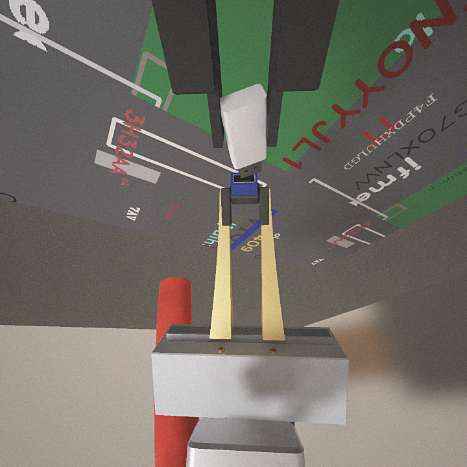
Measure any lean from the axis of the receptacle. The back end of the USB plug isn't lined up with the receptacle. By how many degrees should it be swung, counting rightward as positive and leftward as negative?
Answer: +2°

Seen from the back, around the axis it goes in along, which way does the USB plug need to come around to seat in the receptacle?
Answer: Clockwise

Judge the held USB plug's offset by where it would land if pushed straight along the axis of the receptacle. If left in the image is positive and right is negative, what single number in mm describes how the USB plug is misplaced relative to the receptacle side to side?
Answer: -3.7 mm

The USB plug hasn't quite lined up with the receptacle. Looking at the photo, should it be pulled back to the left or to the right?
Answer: It should be pulled back to the left.

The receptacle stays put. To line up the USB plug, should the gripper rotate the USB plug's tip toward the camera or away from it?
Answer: Rotate the tip 2° toward the camera.

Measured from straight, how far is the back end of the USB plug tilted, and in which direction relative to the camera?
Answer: 2°, toward the camera

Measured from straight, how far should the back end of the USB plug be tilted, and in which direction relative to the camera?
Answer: 2°, away from the camera

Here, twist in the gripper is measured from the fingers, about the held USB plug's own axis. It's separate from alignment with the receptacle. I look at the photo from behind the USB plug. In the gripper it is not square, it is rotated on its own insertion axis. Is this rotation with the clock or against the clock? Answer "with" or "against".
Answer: against

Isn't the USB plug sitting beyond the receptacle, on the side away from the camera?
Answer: No

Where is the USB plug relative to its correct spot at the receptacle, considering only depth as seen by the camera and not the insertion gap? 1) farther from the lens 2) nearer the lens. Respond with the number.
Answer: 2
